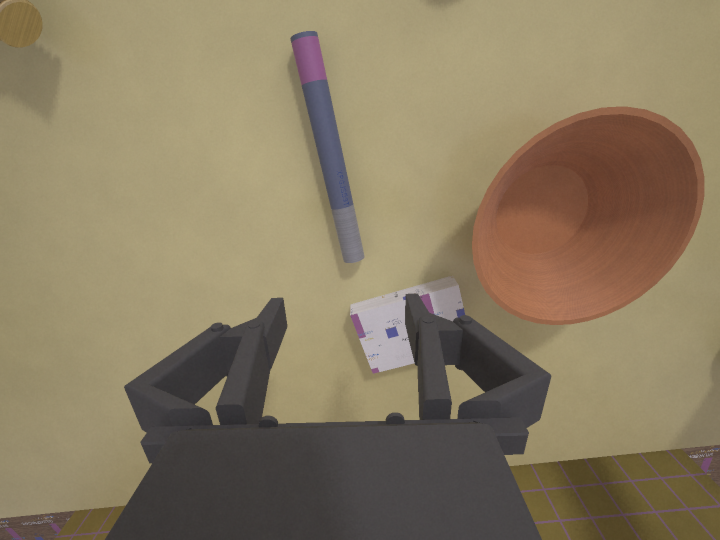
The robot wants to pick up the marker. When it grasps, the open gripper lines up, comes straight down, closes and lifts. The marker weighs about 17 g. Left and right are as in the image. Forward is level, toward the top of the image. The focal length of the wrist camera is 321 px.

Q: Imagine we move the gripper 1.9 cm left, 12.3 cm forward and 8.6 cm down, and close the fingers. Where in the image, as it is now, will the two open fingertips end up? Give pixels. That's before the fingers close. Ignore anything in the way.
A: [264, 55] and [365, 51]

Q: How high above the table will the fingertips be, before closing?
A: 0.8 cm

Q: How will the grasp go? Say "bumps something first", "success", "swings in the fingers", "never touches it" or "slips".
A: success

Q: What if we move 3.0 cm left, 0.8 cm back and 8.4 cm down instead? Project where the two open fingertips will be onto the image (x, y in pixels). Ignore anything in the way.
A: [270, 263] and [349, 260]

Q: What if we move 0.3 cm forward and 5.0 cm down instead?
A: [301, 267] and [395, 264]
